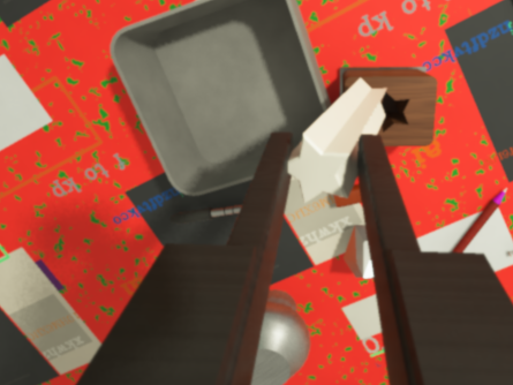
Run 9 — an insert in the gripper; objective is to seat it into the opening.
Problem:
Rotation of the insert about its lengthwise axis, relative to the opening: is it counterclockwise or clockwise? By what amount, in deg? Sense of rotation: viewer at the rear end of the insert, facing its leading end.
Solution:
clockwise, 1°
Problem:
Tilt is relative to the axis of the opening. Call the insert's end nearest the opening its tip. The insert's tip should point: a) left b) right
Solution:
a
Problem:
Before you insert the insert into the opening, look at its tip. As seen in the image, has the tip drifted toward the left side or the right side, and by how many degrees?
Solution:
The right side, 16 degrees
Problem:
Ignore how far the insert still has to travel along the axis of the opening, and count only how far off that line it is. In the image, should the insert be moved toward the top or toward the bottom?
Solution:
Bottom
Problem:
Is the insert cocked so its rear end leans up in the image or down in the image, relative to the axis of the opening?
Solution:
down
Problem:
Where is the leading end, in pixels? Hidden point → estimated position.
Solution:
(367, 100)
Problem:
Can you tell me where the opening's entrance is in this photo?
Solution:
(391, 112)
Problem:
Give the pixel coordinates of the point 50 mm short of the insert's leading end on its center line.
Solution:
(349, 124)
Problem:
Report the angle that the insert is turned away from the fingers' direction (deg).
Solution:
16°
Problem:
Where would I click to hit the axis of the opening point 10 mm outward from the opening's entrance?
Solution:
(393, 115)
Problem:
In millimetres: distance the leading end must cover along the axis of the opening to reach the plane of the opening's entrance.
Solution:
Can't tell exactly at this size: about 0 to 18 mm. A closer look would settle it.
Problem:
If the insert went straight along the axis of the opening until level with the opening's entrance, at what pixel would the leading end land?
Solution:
(364, 95)
